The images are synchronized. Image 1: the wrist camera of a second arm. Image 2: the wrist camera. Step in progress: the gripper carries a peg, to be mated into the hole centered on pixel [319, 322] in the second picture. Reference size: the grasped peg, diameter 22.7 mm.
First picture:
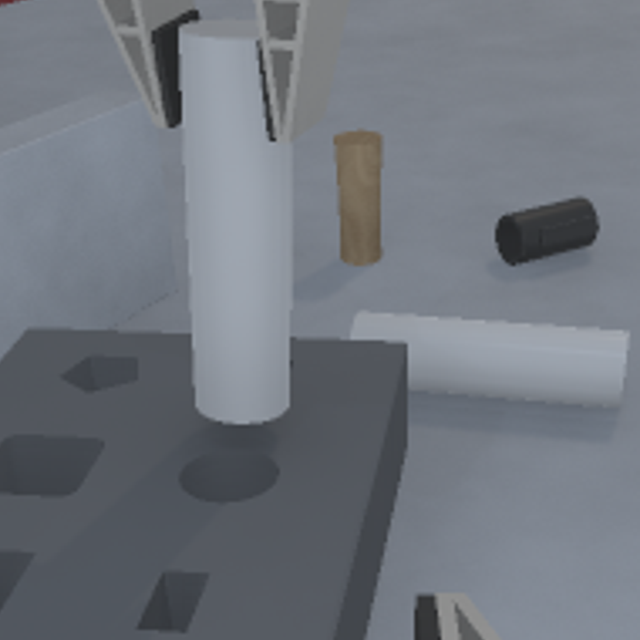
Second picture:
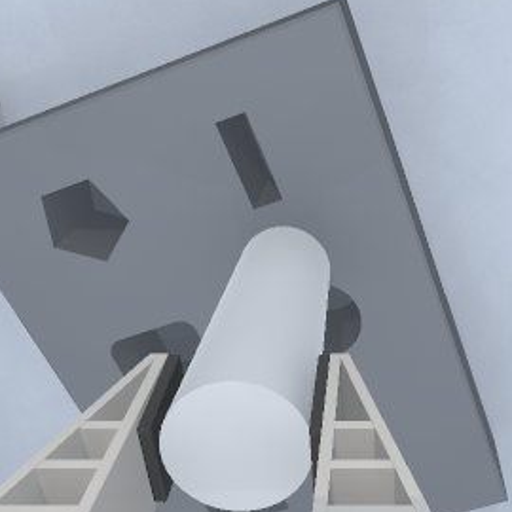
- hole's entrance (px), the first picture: (229, 475)
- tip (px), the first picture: (242, 402)
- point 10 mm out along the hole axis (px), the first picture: (225, 437)
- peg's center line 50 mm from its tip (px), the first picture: (238, 191)
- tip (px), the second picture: (285, 270)
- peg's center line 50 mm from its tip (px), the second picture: (262, 355)
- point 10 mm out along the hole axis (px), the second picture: (316, 339)
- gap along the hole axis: 8 mm
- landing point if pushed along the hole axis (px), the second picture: (288, 258)
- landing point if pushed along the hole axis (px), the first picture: (245, 430)
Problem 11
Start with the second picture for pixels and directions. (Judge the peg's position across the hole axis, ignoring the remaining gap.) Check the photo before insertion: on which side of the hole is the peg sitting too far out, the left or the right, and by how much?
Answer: The left, 12 mm
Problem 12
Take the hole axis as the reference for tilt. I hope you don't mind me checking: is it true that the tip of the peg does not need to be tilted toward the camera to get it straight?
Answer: No
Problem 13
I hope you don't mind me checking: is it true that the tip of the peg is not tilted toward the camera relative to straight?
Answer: Yes
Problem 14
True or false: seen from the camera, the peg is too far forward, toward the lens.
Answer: True
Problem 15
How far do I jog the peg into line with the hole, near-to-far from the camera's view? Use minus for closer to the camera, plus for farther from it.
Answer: +16 mm
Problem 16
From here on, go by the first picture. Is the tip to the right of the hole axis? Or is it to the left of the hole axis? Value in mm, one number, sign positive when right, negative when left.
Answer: +5
